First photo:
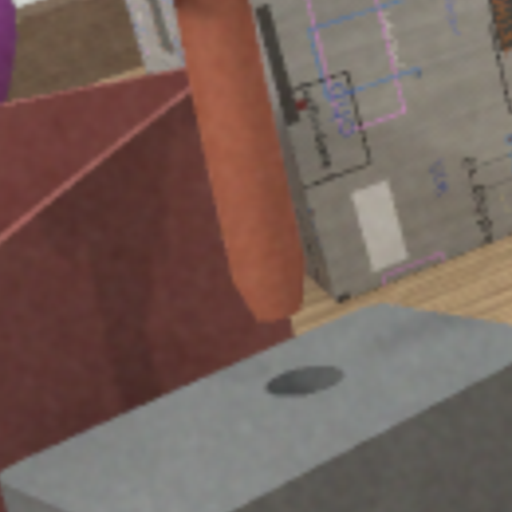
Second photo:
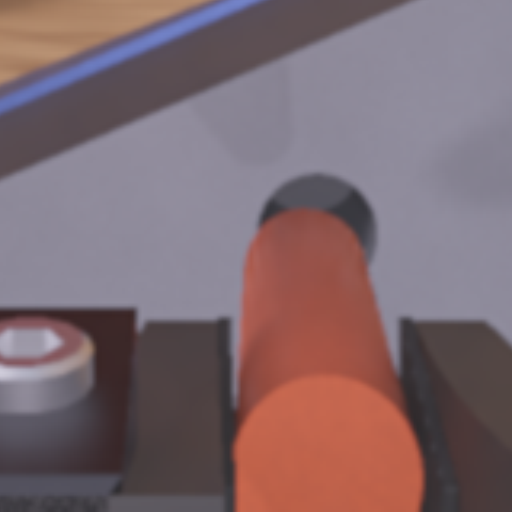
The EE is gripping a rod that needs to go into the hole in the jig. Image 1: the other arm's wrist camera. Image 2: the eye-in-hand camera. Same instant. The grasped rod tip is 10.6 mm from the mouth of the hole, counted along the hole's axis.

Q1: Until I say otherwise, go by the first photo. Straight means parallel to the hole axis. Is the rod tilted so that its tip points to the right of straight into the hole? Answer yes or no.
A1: yes
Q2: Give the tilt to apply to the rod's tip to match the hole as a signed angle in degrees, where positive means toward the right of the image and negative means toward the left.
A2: -3°
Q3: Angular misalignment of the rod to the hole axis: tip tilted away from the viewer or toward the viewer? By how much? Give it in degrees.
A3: Toward, 8°
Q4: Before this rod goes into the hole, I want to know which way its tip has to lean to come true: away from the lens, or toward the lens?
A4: Away from the lens
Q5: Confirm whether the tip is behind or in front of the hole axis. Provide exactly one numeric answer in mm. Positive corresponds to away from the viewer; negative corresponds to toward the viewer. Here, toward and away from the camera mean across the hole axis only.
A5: 0.8
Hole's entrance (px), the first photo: (304, 380)
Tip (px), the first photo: (279, 315)
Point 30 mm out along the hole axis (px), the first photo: (269, 187)
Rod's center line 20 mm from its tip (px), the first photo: (249, 183)
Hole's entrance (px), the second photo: (317, 234)
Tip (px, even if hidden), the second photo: (303, 258)
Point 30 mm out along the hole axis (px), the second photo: (331, 354)
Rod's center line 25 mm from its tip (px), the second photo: (309, 317)
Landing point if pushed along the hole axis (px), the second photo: (300, 222)
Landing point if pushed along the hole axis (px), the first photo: (292, 381)
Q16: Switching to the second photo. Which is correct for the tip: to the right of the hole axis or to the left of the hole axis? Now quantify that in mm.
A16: Left, 1.6 mm
